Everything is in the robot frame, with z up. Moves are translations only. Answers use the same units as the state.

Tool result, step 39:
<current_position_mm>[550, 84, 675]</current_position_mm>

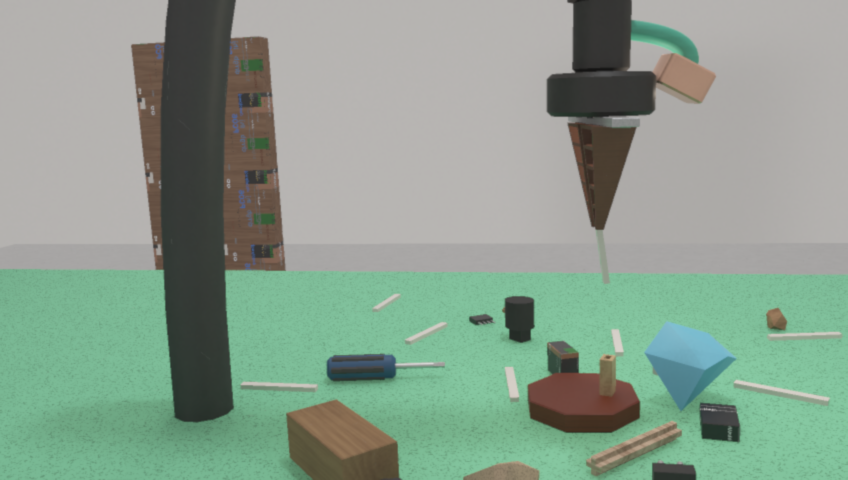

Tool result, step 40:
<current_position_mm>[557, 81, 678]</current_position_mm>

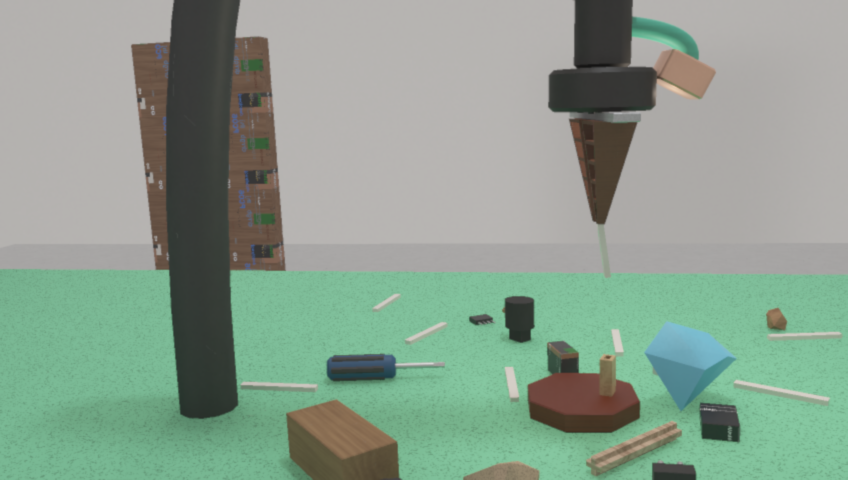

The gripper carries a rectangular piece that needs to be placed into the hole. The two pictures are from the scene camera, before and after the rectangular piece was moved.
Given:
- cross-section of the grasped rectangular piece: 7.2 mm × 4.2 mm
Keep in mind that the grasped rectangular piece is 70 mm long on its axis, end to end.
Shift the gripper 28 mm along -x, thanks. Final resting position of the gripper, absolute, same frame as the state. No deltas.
[529, 81, 678]

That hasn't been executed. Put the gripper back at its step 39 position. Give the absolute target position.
[550, 84, 675]
